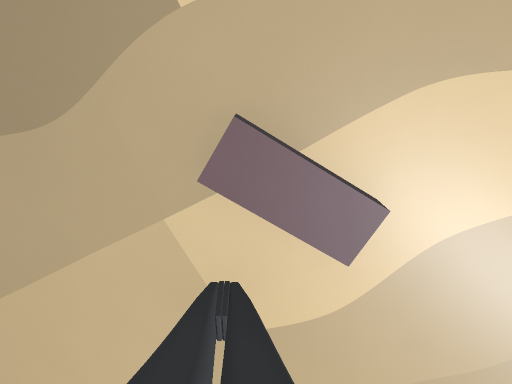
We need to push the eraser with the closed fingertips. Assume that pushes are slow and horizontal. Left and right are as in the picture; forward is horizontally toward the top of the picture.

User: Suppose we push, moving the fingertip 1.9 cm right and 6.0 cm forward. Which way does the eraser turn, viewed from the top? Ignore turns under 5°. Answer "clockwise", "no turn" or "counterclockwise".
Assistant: clockwise
